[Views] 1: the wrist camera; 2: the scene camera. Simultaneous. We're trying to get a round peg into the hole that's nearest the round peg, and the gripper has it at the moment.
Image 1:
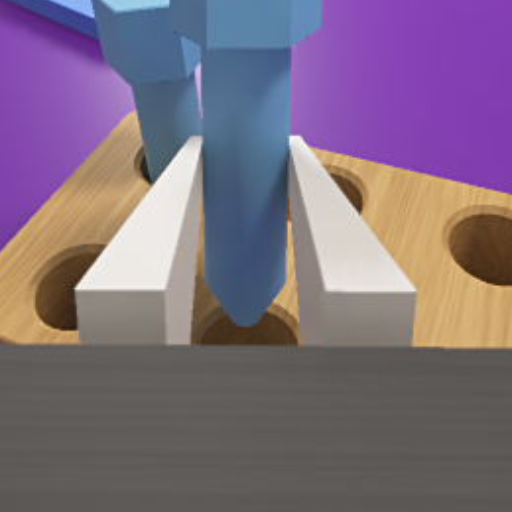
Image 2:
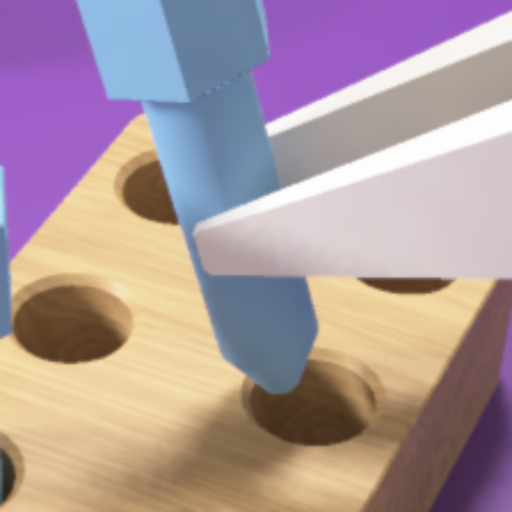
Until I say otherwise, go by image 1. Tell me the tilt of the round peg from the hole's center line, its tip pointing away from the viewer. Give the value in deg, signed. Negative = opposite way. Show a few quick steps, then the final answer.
If it were straight, the round peg would be seen about 36° from end-on
It's seen about 51° from end-on
Its top leans 51 - 36 = 15° away from the viewer, so its tip points toward the viewer
Final answer: -15
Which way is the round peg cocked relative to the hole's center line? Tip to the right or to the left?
Left
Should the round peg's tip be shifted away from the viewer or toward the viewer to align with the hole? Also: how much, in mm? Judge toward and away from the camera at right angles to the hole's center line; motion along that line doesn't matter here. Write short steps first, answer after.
Image 1: tip at [245, 317], hole at [247, 349]
Image 2: tip at [282, 382], hole at [313, 395]
Let g be the gap along the axis, d the offset away from image 1's camera, and s the offset to the right in image 1
s ≈ 0.4 mm
In image 1 it looks 7.2 mm out along the axis: 0.55 g + 0.83 d = 7.2
In image 2 it looks 2.0 mm out along the axis: 0.73 g - 0.13 d + 0.67 s = 2.0
Solving: g = 3.5 mm, d = 6.4 mm
Final answer: 6.4 mm toward
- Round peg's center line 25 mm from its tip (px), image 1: [245, 228]
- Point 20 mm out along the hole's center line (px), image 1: [240, 295]
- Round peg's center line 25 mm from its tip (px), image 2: [252, 281]
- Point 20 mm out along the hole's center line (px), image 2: [319, 319]
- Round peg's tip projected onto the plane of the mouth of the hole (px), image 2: [281, 395]
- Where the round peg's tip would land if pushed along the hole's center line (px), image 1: [246, 325]
